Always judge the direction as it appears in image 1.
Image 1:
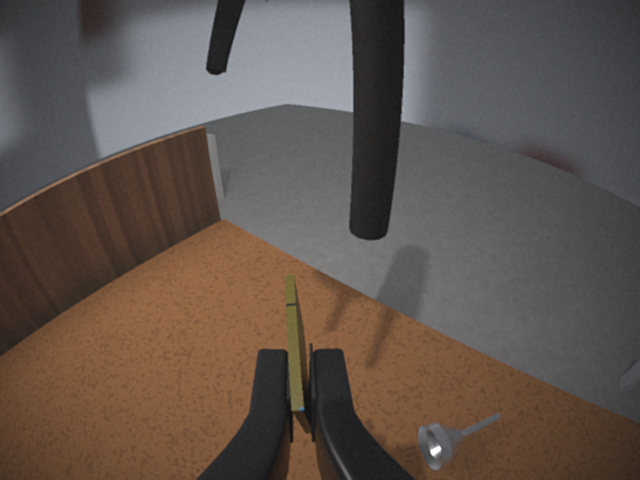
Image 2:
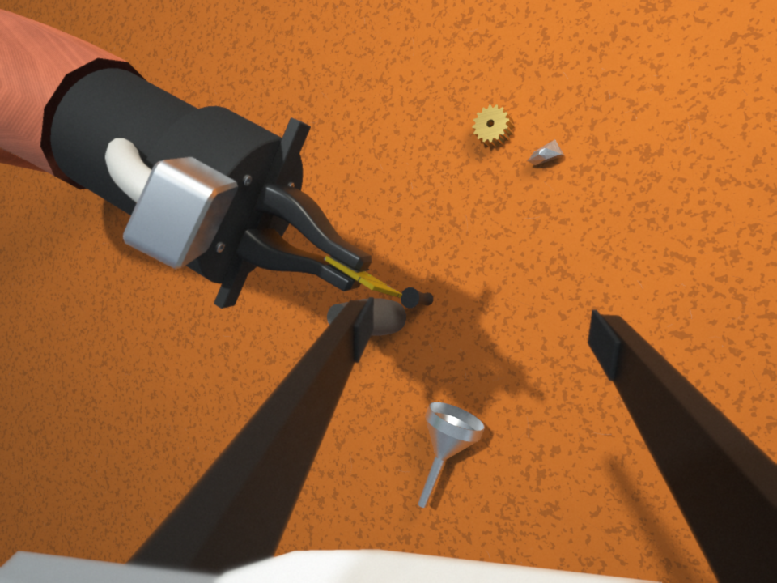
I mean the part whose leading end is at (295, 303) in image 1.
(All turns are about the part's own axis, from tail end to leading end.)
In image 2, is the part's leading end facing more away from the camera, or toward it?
toward
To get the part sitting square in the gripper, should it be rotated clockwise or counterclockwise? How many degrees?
6° clockwise
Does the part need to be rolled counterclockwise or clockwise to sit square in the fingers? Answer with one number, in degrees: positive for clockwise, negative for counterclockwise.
6
